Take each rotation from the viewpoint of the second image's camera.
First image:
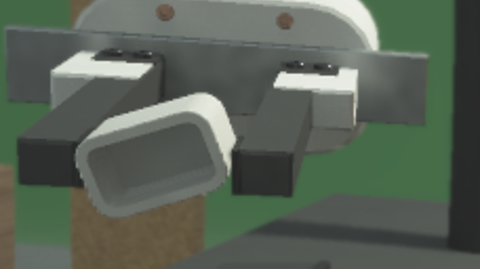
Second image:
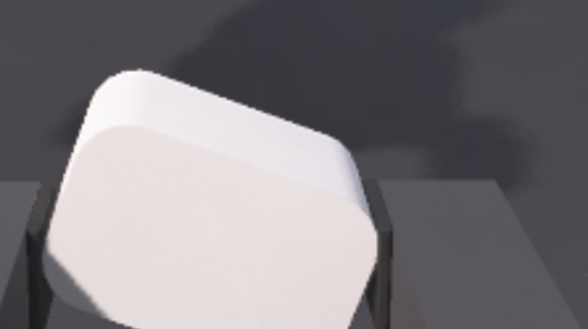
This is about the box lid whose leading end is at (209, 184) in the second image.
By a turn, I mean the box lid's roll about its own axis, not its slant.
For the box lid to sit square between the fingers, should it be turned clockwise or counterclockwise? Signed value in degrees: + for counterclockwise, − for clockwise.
+20

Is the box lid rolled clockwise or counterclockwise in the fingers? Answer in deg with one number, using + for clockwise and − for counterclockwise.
+20
